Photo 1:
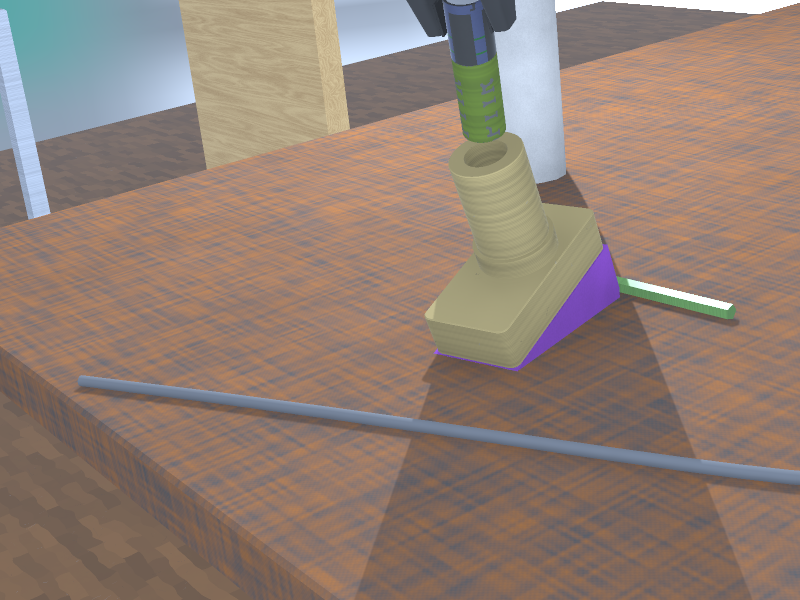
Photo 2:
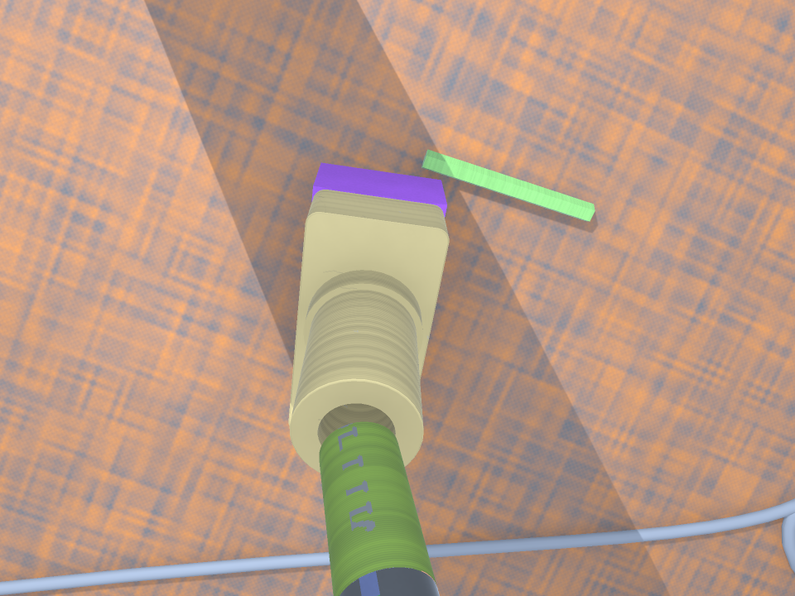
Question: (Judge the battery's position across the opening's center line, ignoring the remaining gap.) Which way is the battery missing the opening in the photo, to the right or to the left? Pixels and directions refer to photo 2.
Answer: It's missing it to the right.
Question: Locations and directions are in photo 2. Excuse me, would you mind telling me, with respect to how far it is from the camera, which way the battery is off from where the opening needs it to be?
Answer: Too near the camera
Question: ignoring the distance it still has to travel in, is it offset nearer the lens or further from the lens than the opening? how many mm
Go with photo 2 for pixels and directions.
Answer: nearer the lens, 3.3 mm
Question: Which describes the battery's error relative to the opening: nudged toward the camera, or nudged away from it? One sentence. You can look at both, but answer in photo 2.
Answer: It's nudged toward the camera.
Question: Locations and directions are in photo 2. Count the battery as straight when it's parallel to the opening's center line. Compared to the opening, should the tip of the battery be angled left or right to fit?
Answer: Right.
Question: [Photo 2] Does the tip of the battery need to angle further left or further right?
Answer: Further right
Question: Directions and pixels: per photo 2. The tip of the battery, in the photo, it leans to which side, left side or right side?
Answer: left
